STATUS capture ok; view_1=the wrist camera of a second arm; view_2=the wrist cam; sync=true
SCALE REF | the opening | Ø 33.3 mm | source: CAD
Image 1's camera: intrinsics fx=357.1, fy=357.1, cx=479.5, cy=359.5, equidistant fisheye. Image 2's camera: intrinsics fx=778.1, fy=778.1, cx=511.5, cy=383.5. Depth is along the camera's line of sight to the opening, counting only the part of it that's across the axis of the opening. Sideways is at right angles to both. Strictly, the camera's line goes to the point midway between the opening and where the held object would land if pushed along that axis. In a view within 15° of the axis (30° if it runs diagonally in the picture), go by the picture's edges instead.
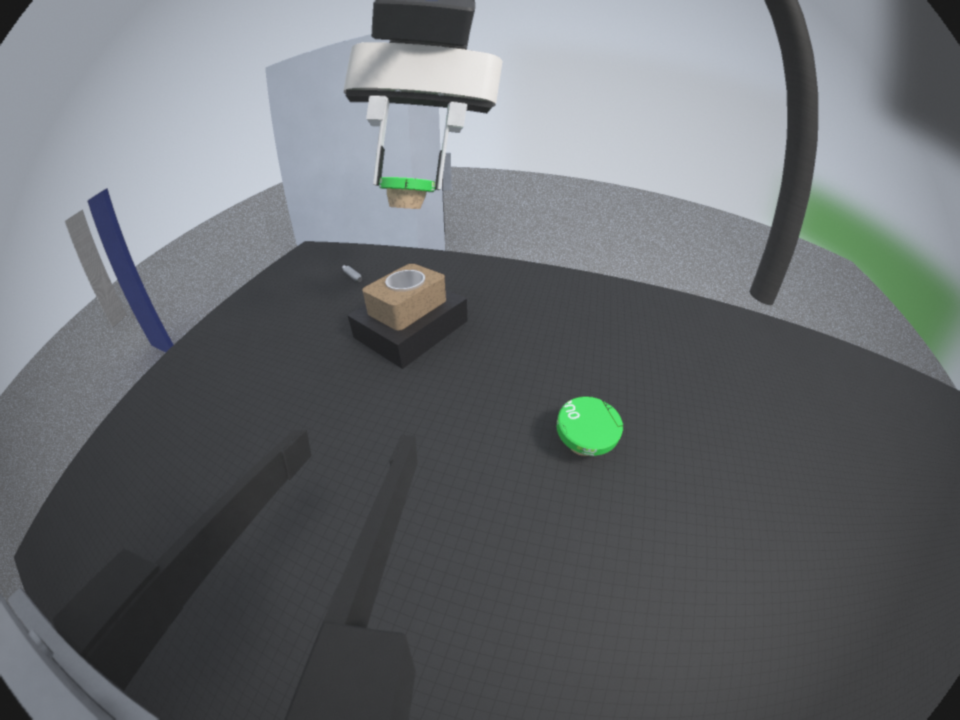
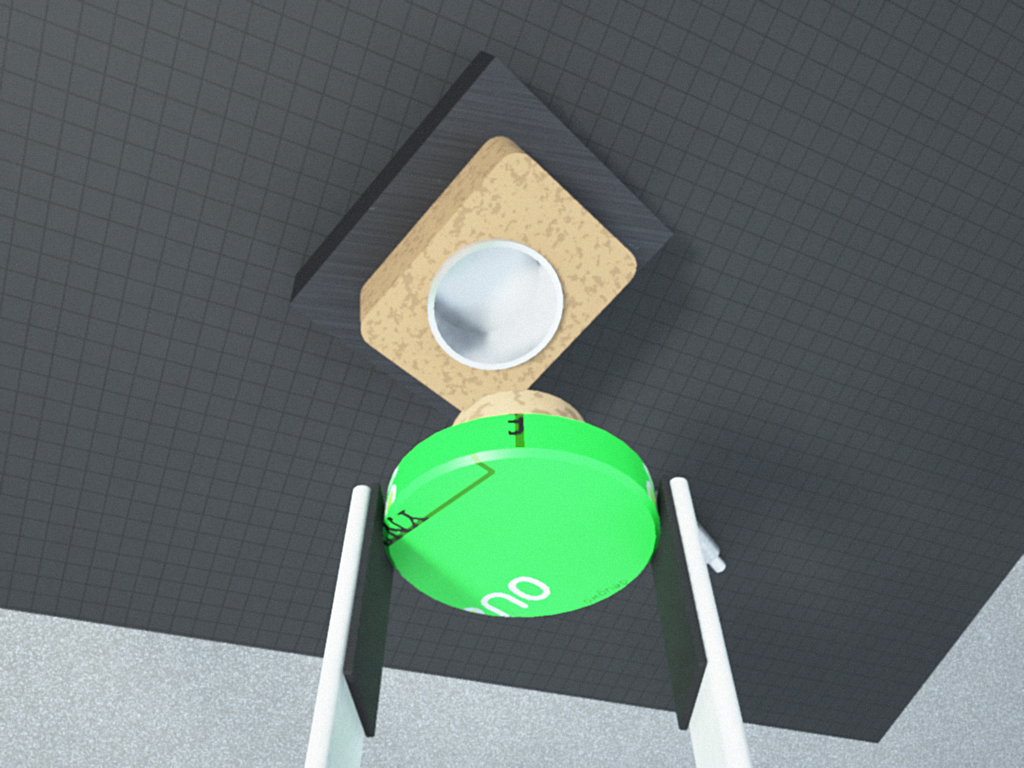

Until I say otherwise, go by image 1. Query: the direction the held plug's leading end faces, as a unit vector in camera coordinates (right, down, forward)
[-0.13, 0.90, 0.41]
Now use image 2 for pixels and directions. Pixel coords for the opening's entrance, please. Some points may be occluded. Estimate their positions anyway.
(496, 307)
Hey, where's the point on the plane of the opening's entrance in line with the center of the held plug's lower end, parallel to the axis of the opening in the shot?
(471, 311)
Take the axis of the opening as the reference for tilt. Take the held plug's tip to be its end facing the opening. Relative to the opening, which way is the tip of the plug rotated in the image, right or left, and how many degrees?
Right, 14 degrees
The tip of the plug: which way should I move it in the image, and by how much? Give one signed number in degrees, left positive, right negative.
14°
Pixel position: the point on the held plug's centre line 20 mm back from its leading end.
(521, 525)
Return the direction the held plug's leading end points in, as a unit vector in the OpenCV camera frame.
[-0.01, -0.68, 0.73]
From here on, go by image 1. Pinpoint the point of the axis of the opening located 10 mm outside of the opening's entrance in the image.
(403, 269)
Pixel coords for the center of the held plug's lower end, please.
(404, 207)
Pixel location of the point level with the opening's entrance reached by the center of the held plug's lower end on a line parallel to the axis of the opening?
(412, 278)
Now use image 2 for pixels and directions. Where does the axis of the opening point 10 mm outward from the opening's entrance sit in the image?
(502, 321)
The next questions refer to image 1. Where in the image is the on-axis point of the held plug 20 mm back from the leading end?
(407, 184)
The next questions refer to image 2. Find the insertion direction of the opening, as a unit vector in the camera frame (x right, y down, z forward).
[-0.18, -0.44, 0.88]
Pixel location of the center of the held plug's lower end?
(518, 439)
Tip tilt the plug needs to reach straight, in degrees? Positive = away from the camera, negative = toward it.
+13°
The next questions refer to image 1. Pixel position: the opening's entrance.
(405, 279)
